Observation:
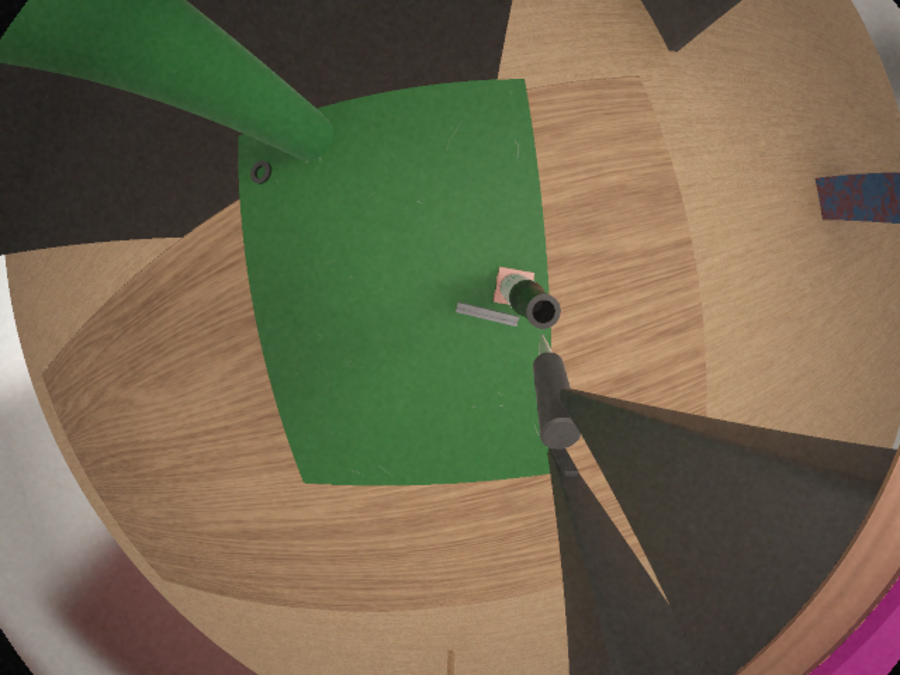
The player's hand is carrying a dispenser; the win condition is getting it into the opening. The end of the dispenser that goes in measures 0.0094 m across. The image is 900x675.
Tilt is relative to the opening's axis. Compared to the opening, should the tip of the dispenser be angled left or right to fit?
Left.

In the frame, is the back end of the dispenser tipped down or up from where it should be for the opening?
down

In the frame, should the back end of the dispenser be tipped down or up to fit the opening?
up

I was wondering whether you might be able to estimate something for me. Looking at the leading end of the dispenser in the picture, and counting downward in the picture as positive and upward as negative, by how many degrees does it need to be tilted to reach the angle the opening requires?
+9.7°

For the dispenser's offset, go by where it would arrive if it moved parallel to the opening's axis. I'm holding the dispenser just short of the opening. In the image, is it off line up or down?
down

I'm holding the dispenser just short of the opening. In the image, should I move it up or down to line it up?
up
